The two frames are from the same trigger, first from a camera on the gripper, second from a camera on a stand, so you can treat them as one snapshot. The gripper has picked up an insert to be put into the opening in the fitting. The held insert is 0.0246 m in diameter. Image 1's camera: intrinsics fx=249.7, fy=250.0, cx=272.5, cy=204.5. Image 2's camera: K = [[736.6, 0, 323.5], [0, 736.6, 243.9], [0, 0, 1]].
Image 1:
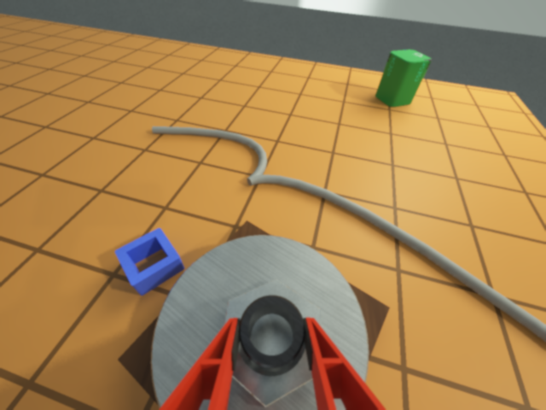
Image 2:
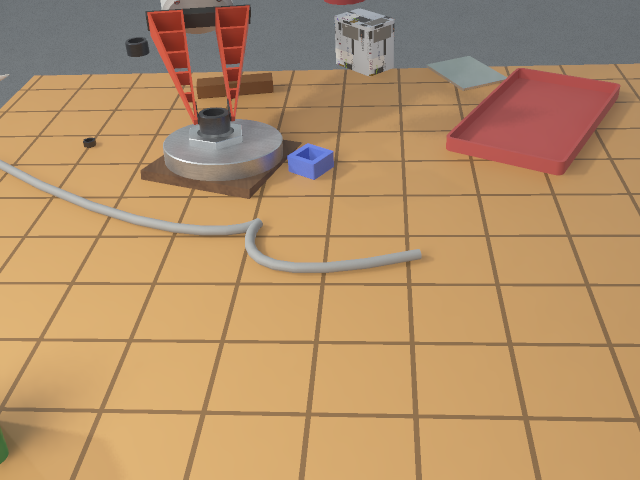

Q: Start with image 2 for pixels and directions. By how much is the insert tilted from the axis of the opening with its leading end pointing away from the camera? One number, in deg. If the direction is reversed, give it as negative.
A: 0.0
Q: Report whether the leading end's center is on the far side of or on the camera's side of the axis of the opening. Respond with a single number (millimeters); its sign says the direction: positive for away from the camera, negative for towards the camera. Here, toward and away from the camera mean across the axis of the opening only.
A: 1.1
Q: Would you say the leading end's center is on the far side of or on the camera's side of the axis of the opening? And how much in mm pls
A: far side, 1.1 mm
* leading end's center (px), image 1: [271, 336]
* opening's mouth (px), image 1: [271, 333]
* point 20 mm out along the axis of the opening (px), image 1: [271, 322]
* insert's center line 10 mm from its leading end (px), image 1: [271, 330]
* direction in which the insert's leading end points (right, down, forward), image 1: [-0.01, 0.62, 0.79]
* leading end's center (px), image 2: [215, 129]
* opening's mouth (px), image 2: [215, 131]
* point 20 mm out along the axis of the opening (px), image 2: [213, 107]
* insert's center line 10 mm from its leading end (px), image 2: [214, 117]
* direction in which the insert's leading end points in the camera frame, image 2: [0.02, 0.86, 0.50]
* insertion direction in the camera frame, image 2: [0.02, 0.86, 0.50]
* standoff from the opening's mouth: 1.3 mm
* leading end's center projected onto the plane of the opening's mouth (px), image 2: [215, 131]
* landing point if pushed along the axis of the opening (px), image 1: [271, 336]
